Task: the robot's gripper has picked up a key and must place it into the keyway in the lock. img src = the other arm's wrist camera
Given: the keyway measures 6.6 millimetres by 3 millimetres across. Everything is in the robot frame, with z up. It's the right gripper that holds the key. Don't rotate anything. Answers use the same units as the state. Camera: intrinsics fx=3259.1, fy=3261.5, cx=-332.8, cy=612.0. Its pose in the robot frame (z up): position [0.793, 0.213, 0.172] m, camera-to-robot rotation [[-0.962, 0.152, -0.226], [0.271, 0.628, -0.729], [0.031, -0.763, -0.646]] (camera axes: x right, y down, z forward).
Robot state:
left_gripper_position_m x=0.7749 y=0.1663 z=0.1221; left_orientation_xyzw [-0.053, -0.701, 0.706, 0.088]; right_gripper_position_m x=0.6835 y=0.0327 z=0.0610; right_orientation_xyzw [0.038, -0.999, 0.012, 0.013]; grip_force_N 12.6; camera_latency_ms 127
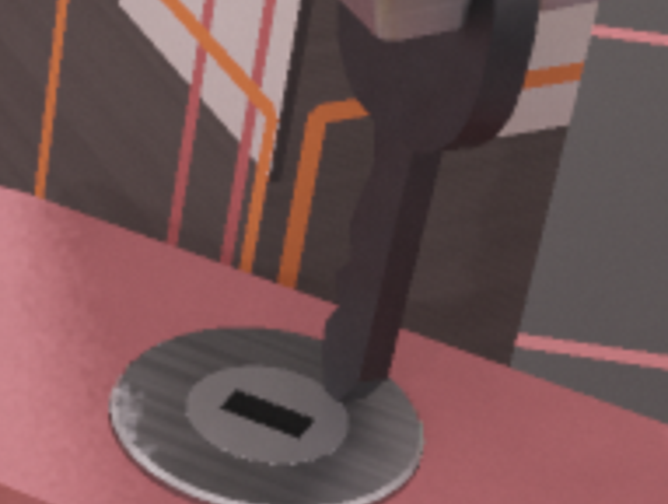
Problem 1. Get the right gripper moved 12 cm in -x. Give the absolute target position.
x=0.5635 y=0.0327 z=0.0610
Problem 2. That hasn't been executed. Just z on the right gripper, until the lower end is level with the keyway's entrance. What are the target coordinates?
x=0.6835 y=0.0327 z=0.0607
